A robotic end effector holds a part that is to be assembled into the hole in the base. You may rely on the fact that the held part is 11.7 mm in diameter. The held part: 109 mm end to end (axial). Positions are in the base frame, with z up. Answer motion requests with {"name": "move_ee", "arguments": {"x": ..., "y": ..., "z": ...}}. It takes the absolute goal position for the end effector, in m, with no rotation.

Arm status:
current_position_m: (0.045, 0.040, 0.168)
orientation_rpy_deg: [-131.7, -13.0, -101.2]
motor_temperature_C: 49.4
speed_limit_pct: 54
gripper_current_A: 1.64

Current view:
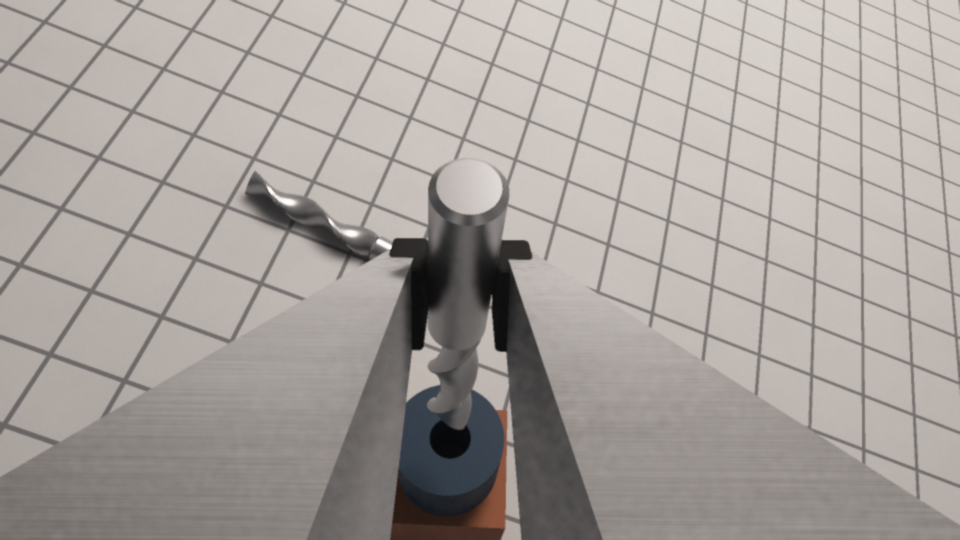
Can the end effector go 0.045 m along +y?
{"name": "move_ee", "arguments": {"x": 0.045, "y": 0.085, "z": 0.168}}

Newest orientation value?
[-131.7, -13.0, -101.2]
